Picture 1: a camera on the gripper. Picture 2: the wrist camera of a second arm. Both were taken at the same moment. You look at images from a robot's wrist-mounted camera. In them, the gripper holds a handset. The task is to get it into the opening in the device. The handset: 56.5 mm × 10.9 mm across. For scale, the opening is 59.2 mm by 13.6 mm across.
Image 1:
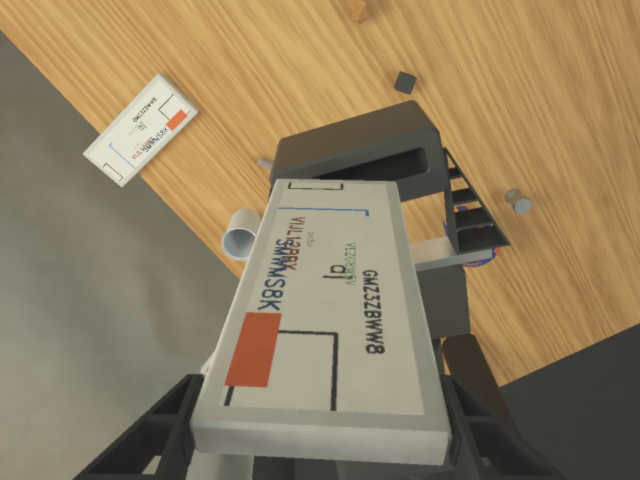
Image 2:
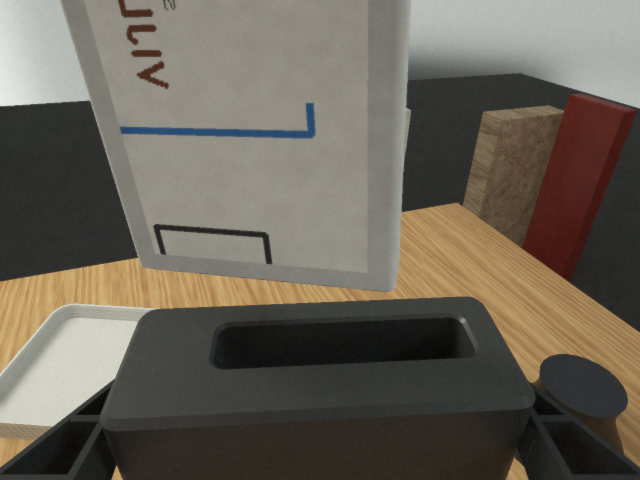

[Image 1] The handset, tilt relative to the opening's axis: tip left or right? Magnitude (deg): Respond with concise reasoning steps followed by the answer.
Tip at (335, 189)
50 mm back along its center line: (332, 243)
If it were straight, that would be at (339, 242)
The difference has a component of 6.9 px left
At about 2.62 px/mm, that's 6.9 / 2.62 = 2.6 mm
Its tail end leans asin(2.6 / 50) = 3° that way, so its tip points right
Final answer: right, 3°
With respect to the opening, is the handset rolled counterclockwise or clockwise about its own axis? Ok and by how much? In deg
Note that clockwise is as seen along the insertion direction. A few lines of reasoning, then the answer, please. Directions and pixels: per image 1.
Across its tip, its midline runs from (278, 188) to (393, 191)
Matched to the opening, that would run from (281, 203) to (392, 175)
So it's rolled about 17° clockwise
Final answer: clockwise, 17°
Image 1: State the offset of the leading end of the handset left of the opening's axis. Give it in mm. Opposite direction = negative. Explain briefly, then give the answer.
Tip at (335, 189), opening at (369, 175)
Gap along the axis ≈ 17.5 mm
Pushed straight in, it lands at (334, 176)
Its miss has a component of 34.4 px left
Scale that way ≈ 1.98 px/mm
Offset = 34.4 / 1.98 = 17.4 mm
Final answer: 17.4
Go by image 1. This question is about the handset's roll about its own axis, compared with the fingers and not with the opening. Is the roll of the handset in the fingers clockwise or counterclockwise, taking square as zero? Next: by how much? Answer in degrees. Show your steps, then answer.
Across its tip, its midline runs from (278, 188) to (393, 191)
Square in the fingers, that would run from (278, 188) to (393, 191)
So it's rolled about 0°
Final answer: 0°
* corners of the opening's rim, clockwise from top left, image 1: (309, 179), (424, 146), (429, 171), (317, 202)
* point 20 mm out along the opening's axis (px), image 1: (373, 191)
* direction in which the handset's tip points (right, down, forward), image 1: [0.06, -0.50, 0.86]
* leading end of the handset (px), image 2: (266, 268)
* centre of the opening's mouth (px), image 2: (344, 339)
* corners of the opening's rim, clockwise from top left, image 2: (218, 324), (459, 314), (479, 354), (211, 367)
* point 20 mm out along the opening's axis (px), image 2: (346, 268)
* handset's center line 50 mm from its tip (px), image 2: (232, 15)
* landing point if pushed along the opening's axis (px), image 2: (271, 328)
